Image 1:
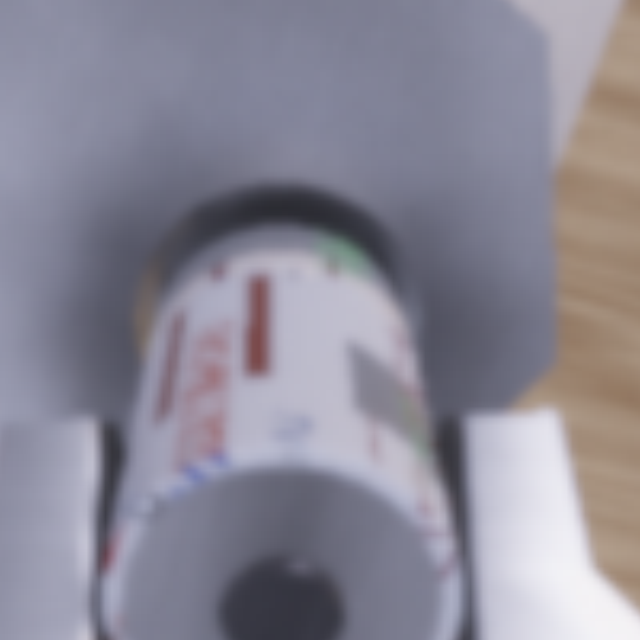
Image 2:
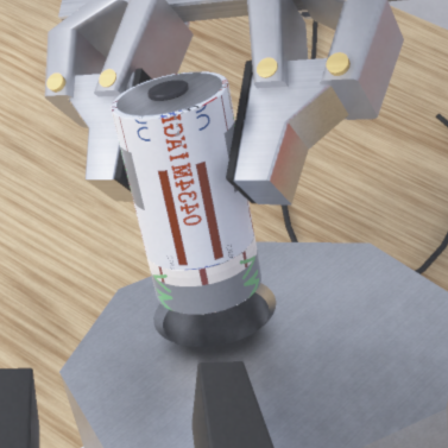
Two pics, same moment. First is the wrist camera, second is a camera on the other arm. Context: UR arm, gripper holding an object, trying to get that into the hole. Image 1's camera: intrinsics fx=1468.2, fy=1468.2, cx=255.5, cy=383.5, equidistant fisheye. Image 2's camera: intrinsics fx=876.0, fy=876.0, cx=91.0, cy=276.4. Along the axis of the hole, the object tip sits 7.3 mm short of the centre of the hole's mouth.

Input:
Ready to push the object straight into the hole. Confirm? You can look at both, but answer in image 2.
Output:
Yes. It's lined up and straight, so guide it straight in.
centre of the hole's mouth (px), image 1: (278, 320)
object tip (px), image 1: (279, 346)
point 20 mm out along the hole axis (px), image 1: (279, 396)
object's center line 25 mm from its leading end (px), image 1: (280, 455)
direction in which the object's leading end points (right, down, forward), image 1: [0.01, -0.40, 0.92]
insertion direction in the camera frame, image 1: [0.01, -0.40, 0.92]
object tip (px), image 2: (208, 285)
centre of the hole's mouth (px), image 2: (213, 309)
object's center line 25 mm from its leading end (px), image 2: (189, 194)
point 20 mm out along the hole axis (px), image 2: (199, 240)
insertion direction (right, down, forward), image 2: [0.24, 0.84, 0.49]
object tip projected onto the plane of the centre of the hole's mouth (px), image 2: (213, 309)
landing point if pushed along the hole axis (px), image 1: (279, 321)
